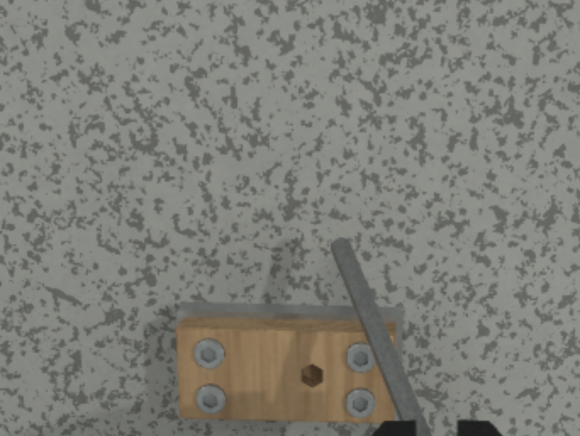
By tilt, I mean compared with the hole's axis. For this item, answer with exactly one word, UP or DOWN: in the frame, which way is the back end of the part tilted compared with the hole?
DOWN
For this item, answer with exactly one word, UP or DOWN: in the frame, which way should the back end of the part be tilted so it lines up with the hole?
UP
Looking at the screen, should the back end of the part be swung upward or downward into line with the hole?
upward
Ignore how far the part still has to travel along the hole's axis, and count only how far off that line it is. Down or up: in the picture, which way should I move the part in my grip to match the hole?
down
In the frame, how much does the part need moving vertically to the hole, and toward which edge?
21.9 mm, toward the bottom edge
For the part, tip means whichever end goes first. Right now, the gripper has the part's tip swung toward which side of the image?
Left
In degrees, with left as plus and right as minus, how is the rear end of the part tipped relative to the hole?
-18°
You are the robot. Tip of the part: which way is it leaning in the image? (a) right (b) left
b
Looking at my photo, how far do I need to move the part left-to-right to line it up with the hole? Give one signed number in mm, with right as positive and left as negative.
-4.9 mm
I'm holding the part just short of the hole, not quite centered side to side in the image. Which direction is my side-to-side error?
Rightward.
